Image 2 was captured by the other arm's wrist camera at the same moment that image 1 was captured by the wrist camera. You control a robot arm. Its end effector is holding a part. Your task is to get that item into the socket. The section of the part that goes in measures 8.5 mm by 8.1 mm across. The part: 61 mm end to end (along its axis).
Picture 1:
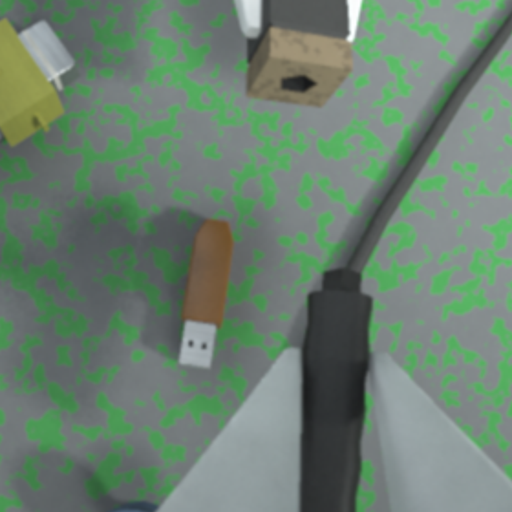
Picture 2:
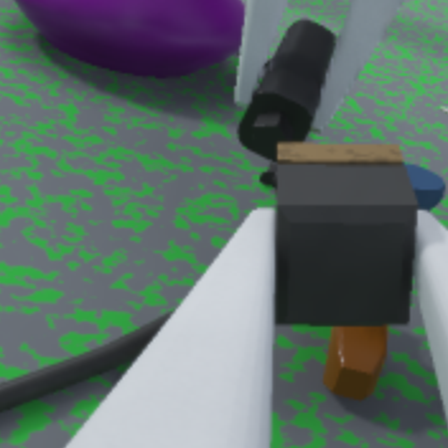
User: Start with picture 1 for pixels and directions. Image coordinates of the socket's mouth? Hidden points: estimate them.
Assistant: (297, 84)
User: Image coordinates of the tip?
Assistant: (342, 274)
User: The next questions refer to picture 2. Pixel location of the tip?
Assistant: (268, 140)
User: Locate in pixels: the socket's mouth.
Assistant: (336, 199)
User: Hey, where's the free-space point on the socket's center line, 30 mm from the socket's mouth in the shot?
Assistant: (328, 138)
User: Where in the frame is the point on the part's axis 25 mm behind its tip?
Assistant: (287, 96)
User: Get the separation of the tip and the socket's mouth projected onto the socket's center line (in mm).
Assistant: 43.0
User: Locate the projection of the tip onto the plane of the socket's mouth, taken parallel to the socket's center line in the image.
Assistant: (264, 227)
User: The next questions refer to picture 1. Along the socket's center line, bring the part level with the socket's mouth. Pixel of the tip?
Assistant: (335, 101)
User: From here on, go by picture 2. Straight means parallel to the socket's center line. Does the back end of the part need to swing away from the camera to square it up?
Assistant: Yes
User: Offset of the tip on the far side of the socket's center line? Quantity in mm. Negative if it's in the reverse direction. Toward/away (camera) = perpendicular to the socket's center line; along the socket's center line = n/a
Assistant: 4.9
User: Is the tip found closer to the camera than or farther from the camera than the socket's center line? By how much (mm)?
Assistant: 4.9 mm farther
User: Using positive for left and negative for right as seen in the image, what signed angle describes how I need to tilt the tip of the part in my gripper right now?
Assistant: -9°
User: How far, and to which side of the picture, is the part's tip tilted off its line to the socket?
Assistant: 9° to the left
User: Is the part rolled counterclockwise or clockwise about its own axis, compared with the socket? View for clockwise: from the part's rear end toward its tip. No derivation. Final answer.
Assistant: counterclockwise
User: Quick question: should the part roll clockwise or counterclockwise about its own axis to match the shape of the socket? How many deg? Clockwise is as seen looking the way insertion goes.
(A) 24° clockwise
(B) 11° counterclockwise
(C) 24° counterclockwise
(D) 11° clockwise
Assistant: A
